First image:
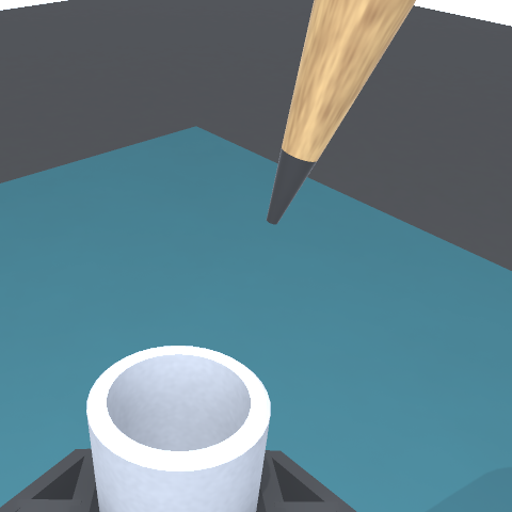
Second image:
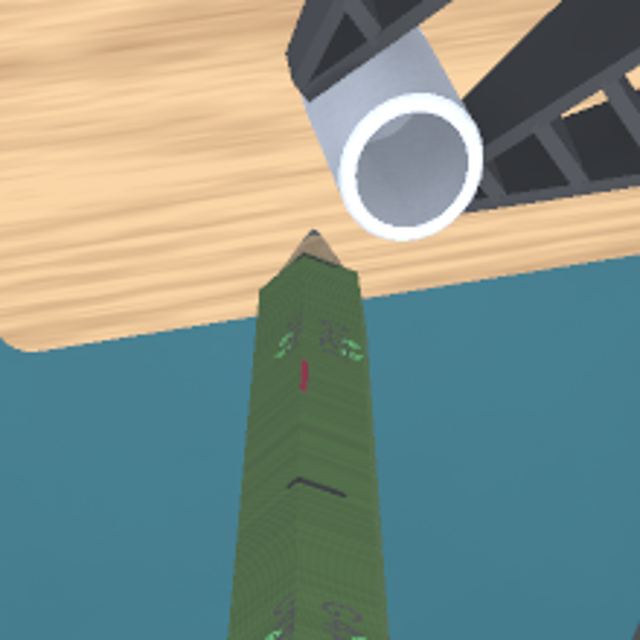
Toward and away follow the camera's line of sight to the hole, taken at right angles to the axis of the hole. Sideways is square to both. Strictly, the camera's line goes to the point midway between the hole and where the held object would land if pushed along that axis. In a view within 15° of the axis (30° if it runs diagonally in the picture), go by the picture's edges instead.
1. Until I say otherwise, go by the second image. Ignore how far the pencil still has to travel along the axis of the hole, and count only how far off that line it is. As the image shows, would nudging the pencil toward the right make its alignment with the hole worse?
No
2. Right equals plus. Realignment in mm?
12.5 mm
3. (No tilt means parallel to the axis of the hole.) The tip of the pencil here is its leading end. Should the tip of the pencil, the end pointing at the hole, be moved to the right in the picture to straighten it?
No
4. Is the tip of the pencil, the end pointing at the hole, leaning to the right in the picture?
Yes
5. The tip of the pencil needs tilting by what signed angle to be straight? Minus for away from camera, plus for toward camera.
+15°
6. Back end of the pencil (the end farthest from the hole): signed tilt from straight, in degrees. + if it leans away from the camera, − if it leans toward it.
-15°
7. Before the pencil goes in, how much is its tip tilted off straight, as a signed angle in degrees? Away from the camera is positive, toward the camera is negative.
+15°
